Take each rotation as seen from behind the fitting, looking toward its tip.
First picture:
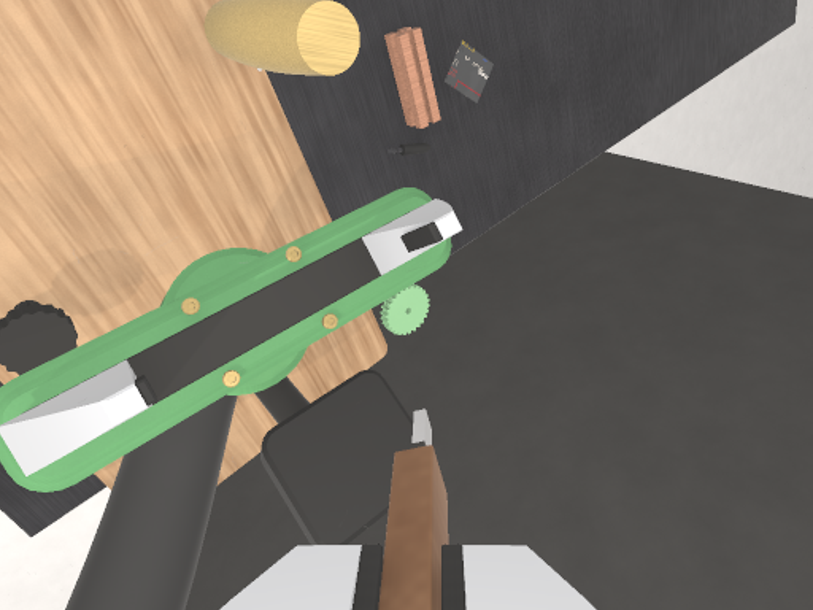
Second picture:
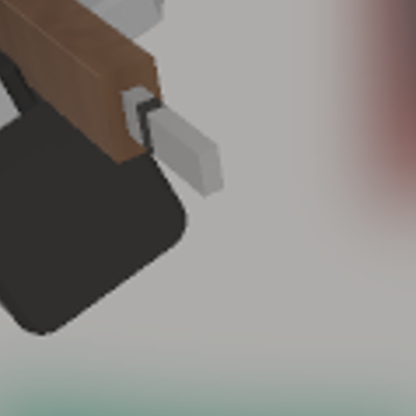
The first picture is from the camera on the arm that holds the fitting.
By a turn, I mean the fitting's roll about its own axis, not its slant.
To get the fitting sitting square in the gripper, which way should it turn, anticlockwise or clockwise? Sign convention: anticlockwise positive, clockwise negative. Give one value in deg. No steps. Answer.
-14

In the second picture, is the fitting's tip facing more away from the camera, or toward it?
Toward

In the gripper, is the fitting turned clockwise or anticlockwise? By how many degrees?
Anticlockwise, 14°

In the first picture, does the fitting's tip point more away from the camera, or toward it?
Away
